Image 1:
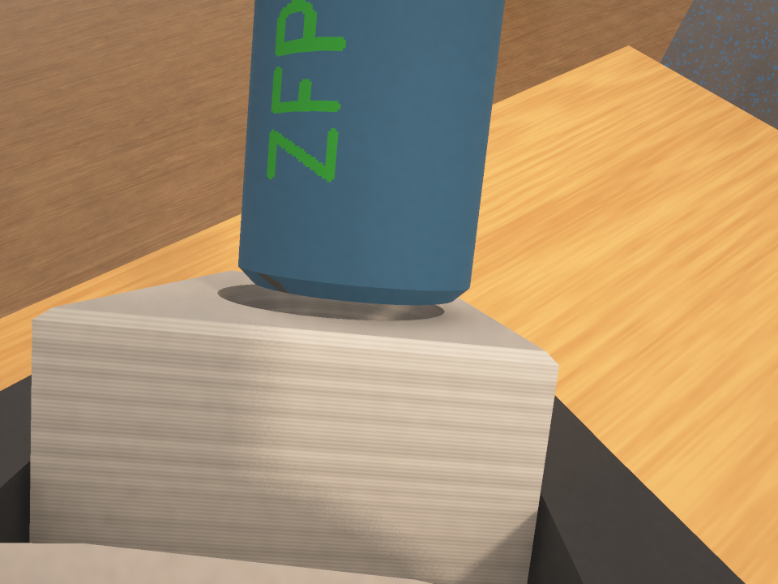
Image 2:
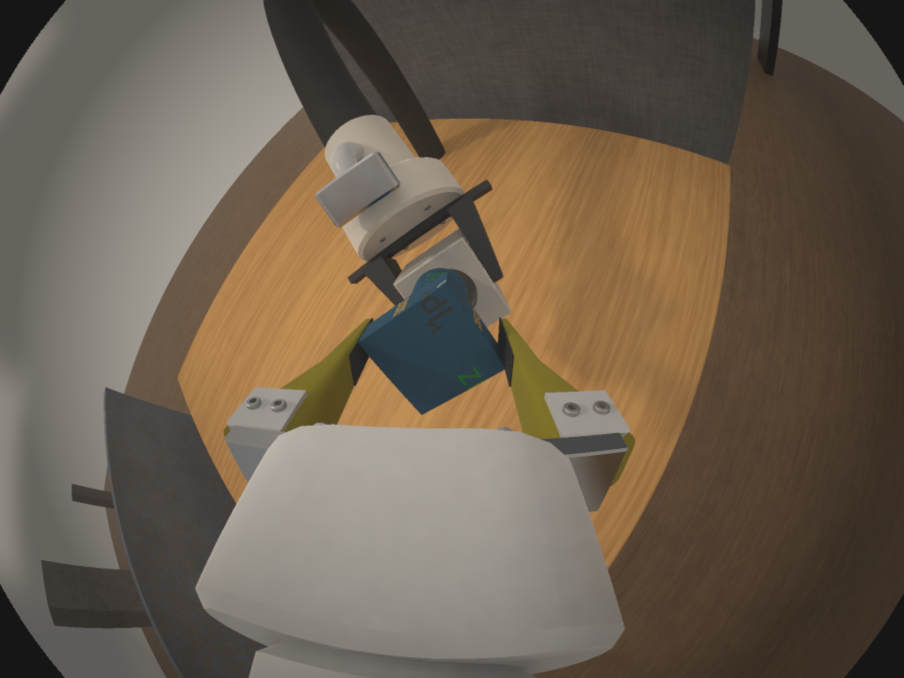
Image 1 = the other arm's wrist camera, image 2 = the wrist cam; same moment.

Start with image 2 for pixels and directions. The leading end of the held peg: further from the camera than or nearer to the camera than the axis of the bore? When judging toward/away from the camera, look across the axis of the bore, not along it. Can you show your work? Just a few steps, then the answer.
Image 2: tip at [440, 293], bore at [449, 296]
Image 1: tip at [355, 288], bore at [334, 298]
Let g be the gap along the axis, d the offset away from image 2's camera, and s the offset to the right in image 2
s ≈ -5.6 mm
In image 2 it looks -1.4 mm out along the axis: 0.31 g + 0.95 d + 0.05 s = -1.4
In image 1 it looks 1.7 mm out along the axis: 0.99 g + 0.1 d + 0.09 s = 1.7
Solving: g = 2.4 mm, d = -2.0 mm
So: Nearer

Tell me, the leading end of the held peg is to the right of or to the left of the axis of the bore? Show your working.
Tip at [440, 293], bore at [449, 296]
Gap along the axis ≈ 2.4 mm
Pushed straight in, it lands at [440, 292]
Its miss has a component of 9.3 px to the left
Scale that way ≈ 1.67 px/mm
Offset = 9.3 / 1.67 = 5.6 mm
So: Left

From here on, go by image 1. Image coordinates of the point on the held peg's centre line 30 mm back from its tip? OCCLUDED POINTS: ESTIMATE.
[375, 66]

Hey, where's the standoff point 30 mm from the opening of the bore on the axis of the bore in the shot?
[352, 95]

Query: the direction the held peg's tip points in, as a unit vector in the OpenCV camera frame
[-0.10, 0.99, 0.11]

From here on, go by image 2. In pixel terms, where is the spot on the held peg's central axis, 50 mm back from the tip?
[436, 326]

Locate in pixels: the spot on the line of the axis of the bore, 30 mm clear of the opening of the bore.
[448, 313]

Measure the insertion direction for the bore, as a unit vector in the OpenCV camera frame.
[0.00, -0.43, 0.90]

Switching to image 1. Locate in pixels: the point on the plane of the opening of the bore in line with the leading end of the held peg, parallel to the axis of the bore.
[353, 305]
